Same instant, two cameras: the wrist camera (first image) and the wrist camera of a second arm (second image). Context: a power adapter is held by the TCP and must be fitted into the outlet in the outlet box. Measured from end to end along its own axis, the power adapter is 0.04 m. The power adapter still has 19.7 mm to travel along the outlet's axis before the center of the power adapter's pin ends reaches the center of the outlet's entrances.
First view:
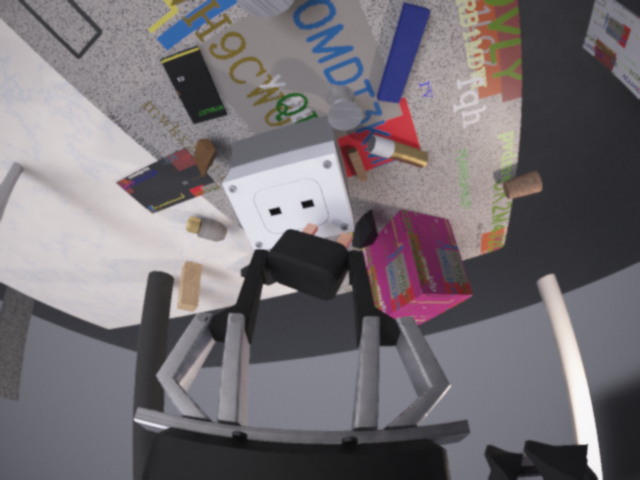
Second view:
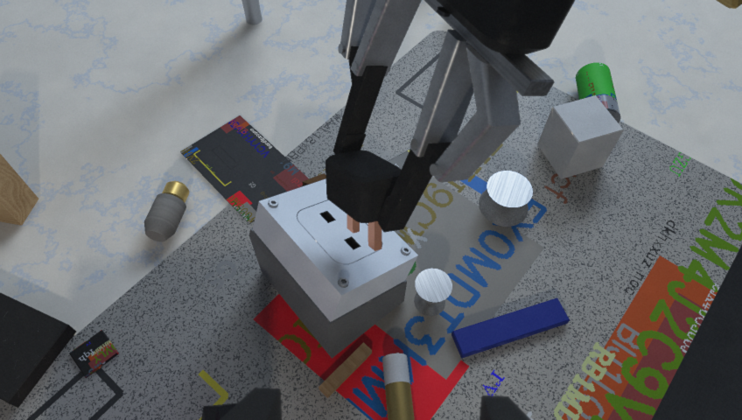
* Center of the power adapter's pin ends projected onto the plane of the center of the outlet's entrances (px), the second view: (353, 264)
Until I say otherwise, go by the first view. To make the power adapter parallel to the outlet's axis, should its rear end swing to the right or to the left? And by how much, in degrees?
Right, 23°
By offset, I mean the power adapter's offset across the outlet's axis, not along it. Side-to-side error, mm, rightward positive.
25.1 mm
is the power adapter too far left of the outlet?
no
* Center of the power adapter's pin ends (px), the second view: (363, 239)
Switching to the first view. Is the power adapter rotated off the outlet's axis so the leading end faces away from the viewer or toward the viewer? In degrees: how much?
Toward, 9°
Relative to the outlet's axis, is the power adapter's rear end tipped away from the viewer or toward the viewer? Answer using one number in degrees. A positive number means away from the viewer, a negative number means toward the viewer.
+9
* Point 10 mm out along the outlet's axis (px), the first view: (289, 216)
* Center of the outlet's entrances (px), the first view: (291, 207)
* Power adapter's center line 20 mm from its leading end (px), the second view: (363, 202)
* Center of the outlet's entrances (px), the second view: (339, 229)
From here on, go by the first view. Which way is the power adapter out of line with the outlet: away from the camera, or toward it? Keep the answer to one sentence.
It is out of line away from the camera.
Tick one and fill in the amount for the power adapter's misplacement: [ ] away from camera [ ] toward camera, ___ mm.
Away from camera, 1.4 mm
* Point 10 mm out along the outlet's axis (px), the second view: (344, 217)
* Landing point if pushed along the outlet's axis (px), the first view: (329, 212)
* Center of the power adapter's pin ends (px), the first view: (330, 230)
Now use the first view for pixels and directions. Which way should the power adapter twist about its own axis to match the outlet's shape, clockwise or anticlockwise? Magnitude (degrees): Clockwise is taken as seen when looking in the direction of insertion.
Anticlockwise, 15°
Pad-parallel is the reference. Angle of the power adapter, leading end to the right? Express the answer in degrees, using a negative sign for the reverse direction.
+24
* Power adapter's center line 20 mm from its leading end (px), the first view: (315, 253)
